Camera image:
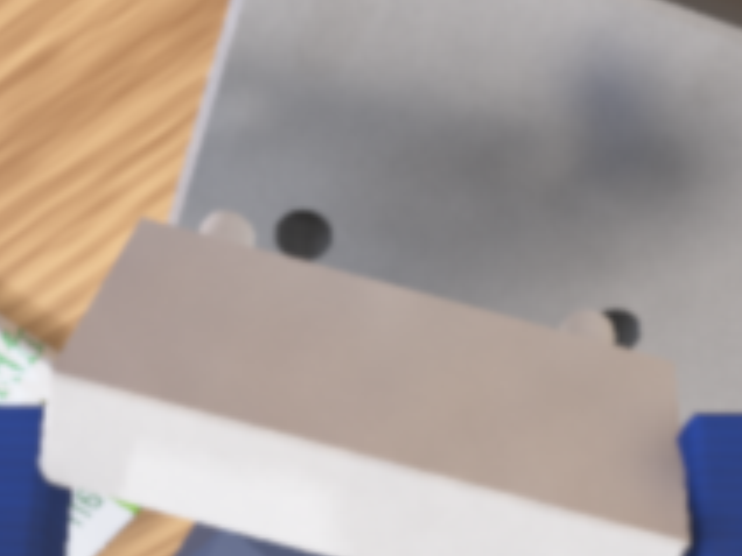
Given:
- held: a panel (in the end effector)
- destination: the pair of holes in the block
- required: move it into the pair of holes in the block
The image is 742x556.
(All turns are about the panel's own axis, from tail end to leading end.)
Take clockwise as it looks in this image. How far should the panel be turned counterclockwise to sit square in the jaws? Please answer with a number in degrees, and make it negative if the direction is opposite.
12.5
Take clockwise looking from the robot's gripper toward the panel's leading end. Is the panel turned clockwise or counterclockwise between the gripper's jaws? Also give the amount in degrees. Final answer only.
12.5° clockwise
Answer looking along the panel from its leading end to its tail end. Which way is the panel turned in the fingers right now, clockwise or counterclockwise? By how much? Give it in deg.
12.5° counterclockwise
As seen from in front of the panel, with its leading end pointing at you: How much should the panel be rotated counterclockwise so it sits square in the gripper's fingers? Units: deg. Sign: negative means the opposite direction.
-12.5
